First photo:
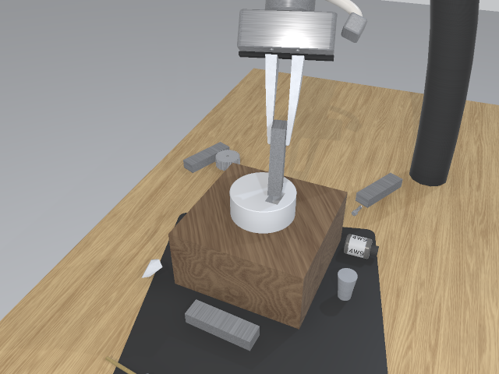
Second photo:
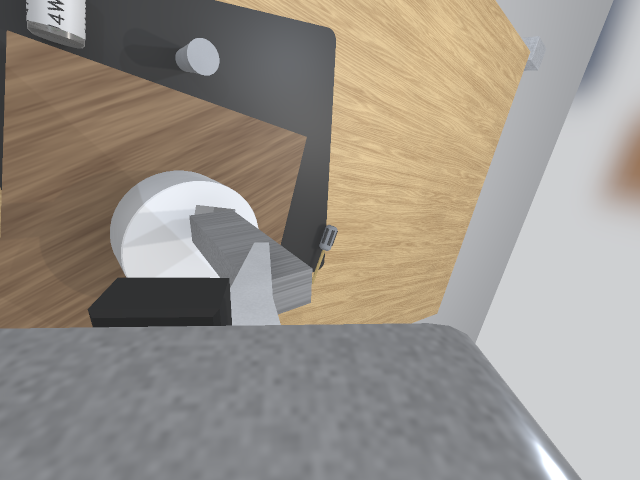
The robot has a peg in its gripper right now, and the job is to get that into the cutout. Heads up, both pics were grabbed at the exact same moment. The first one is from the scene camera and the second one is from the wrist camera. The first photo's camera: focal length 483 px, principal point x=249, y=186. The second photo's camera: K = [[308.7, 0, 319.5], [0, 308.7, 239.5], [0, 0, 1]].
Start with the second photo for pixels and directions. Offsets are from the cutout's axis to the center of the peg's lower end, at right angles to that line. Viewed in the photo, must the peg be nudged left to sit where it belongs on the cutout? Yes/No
No
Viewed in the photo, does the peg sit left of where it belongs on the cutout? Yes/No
Yes
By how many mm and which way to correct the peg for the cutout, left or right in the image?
5 mm right
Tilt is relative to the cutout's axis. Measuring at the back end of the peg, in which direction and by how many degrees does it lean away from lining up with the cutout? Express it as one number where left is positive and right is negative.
+5°
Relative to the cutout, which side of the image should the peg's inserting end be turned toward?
Left
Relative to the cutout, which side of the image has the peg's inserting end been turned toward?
Right
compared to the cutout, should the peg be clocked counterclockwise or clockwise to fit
clockwise
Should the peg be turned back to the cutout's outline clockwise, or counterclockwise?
clockwise
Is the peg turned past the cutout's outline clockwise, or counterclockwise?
counterclockwise
